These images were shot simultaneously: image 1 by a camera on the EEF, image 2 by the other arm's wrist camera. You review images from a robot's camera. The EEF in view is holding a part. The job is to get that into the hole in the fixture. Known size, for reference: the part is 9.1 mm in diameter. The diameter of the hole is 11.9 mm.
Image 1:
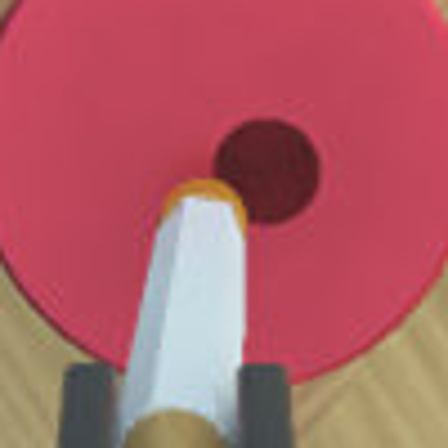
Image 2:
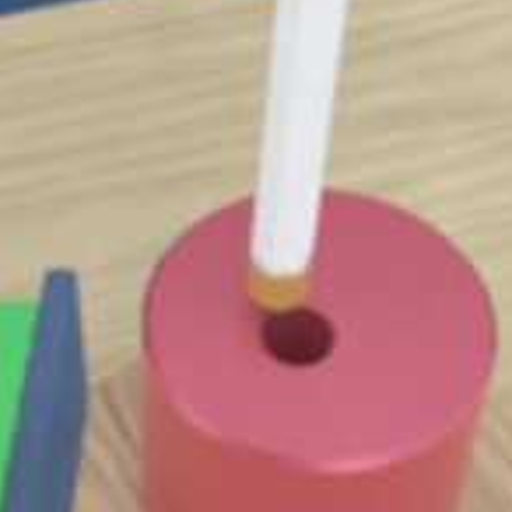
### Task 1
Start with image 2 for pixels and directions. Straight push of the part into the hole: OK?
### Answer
Not yet. Shift the part 4.0 mm right and 7.3 mm to the near side. Then guide it straight in.
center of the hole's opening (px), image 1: [266, 171]
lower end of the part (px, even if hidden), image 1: [203, 218]
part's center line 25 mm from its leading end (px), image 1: [197, 273]
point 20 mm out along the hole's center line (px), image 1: [268, 212]
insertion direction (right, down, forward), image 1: [0.04, -0.04, 1.00]
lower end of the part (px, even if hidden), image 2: [276, 290]
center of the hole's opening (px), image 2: [297, 336]
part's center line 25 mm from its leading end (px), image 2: [289, 184]
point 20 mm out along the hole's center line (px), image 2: [307, 254]
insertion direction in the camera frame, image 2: [-0.08, 0.69, 0.72]
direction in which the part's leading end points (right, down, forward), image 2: [-0.09, 0.69, 0.72]
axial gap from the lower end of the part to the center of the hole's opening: 1.6 mm
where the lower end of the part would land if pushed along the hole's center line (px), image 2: [276, 296]
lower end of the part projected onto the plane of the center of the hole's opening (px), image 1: [204, 215]

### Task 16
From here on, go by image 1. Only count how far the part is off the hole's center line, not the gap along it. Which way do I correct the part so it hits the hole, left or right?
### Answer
right

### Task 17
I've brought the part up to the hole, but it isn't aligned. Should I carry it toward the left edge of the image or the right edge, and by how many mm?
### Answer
The right edge, 6.8 mm
